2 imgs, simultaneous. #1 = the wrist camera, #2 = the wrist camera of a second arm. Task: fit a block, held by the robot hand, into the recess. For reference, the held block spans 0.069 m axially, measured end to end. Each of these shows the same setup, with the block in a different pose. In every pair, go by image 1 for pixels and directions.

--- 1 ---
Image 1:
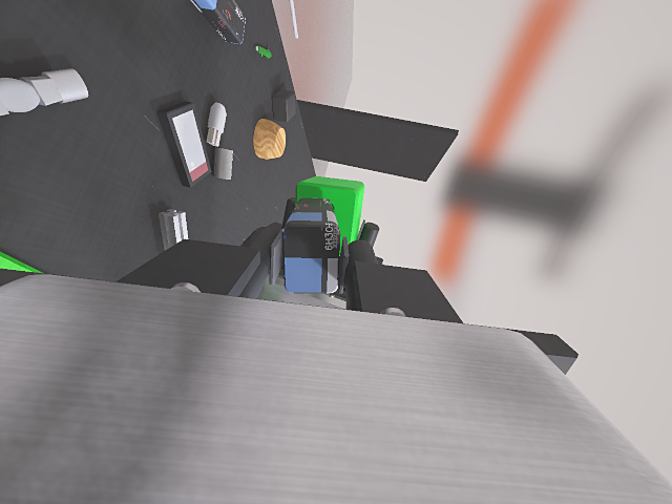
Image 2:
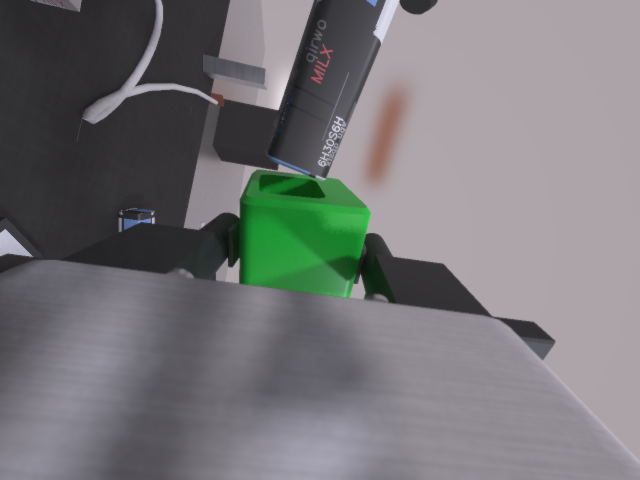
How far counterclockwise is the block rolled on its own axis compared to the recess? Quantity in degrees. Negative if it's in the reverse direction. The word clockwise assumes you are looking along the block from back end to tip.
+4
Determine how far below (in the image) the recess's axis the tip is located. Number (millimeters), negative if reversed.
-3.4
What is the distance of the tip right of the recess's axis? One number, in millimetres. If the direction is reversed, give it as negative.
+0.6
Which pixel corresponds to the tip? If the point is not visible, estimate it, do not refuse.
(314, 219)
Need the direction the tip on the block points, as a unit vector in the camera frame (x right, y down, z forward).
[-0.06, -0.33, 0.94]
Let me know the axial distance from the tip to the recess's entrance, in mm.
5.9

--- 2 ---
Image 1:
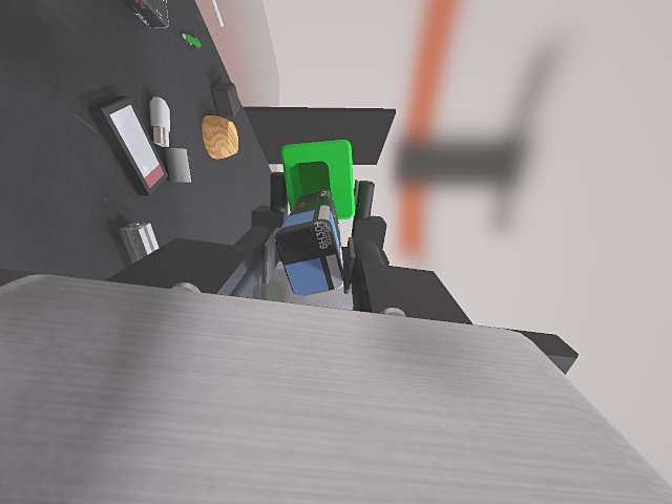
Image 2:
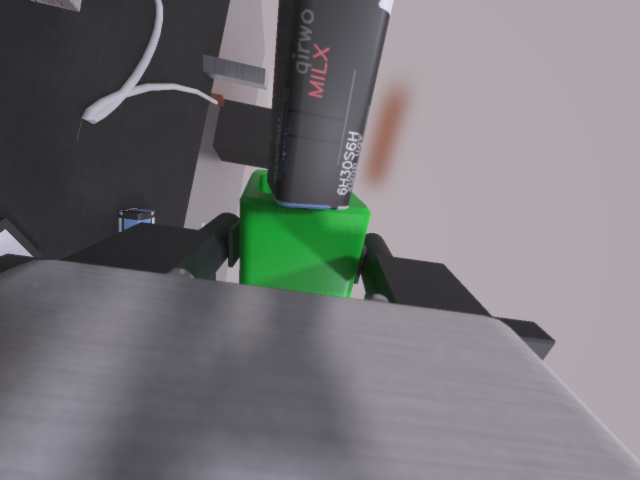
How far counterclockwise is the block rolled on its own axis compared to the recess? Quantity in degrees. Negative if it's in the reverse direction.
+8
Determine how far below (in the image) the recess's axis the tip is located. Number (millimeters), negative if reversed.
+15.2
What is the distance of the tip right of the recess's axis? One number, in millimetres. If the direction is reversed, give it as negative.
+4.5
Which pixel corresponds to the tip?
(319, 213)
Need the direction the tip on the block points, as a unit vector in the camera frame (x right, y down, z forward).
[-0.01, -0.40, 0.92]
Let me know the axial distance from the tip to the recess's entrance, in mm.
1.1

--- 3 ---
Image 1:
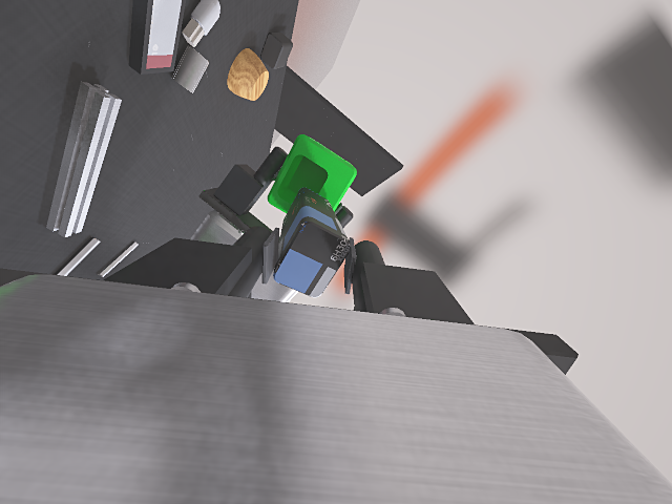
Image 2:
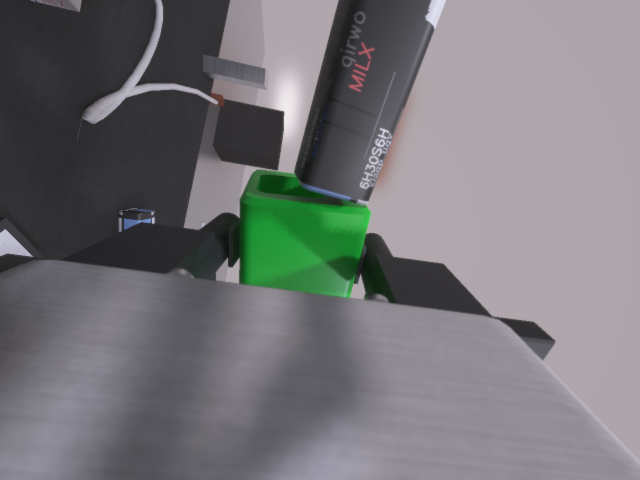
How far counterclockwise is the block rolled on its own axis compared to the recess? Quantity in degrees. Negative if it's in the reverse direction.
0
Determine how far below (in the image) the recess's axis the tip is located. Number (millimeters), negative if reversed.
+16.6
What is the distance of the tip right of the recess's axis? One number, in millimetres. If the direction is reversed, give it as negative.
+2.1
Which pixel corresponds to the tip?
(306, 212)
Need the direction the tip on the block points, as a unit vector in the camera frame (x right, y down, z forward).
[-0.14, -0.40, 0.91]
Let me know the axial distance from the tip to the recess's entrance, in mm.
3.4

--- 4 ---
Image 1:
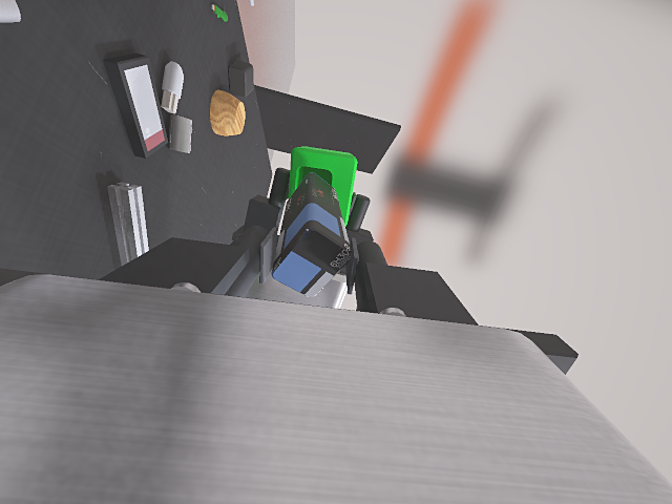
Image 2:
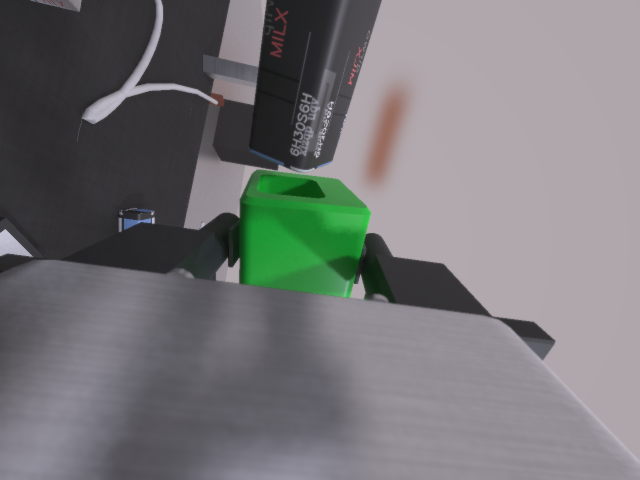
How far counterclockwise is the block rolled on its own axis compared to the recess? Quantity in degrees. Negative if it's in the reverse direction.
-31
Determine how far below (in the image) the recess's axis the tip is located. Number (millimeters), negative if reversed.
+2.1
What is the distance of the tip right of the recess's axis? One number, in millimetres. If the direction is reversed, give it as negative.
-0.2
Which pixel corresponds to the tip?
(311, 198)
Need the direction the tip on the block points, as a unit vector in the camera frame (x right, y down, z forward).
[-0.09, -0.54, 0.84]
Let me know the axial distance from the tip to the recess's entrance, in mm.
9.8

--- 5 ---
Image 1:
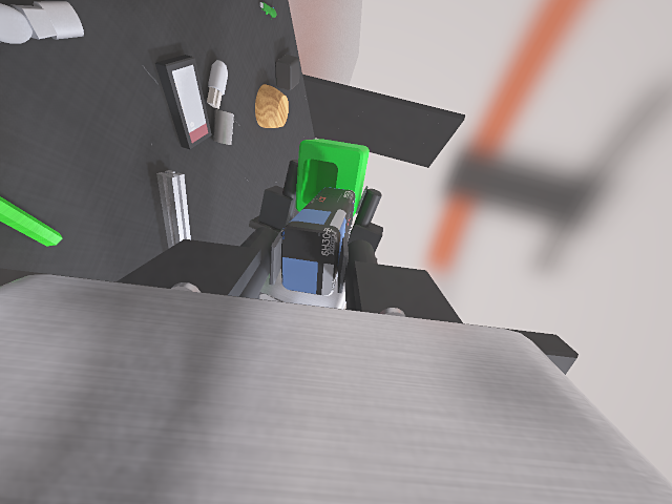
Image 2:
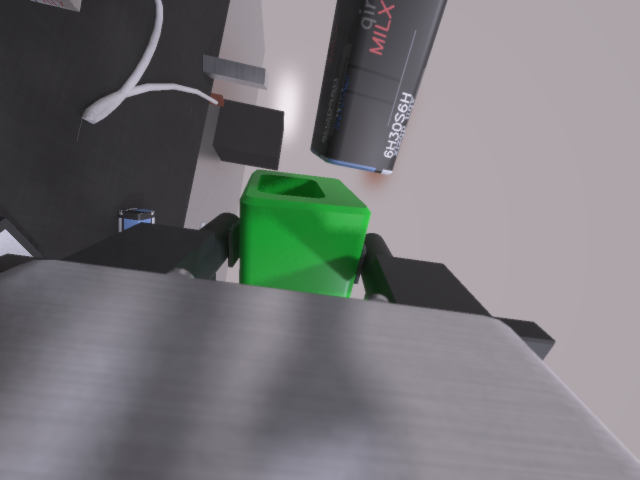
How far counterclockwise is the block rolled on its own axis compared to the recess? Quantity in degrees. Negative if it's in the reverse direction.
+3
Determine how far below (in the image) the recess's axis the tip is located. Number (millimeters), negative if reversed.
+13.0
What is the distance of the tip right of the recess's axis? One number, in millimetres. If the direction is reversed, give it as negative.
+14.2
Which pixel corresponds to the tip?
(336, 210)
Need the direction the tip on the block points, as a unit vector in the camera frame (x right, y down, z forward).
[0.16, -0.43, 0.89]
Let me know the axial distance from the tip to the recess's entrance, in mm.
11.5
